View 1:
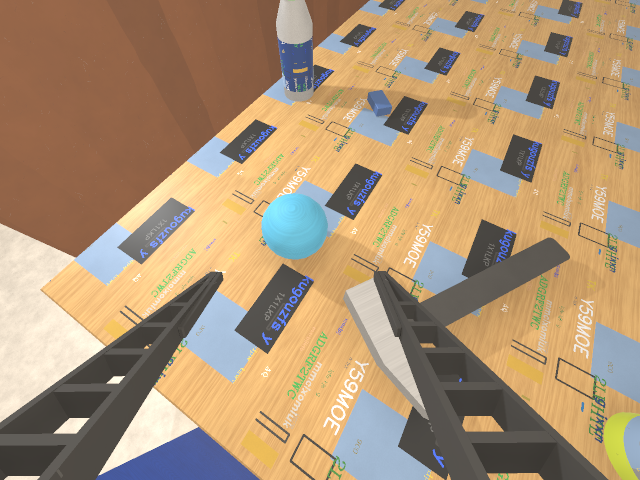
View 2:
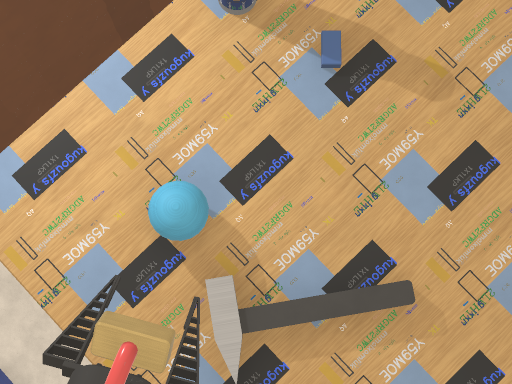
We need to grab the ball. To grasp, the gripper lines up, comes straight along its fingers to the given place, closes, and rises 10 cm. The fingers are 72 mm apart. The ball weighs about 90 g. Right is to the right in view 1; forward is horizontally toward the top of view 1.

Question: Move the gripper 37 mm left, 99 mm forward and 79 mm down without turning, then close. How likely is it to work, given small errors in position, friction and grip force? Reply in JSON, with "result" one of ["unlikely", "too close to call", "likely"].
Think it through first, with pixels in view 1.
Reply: Open fingertips: (231, 203) and (308, 202)
Their height above the table: 58 mm
Way in: a finger hits the ball at (307, 207).
Answer: {"result": "unlikely"}
